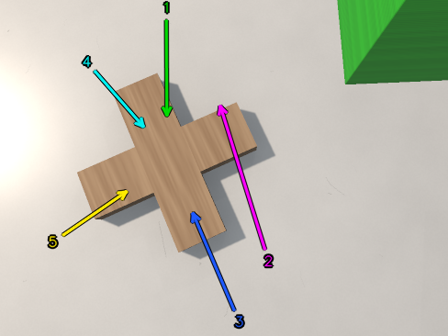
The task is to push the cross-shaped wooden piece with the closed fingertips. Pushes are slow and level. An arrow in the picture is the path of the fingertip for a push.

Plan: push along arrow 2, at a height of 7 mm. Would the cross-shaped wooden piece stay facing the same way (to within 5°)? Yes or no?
No
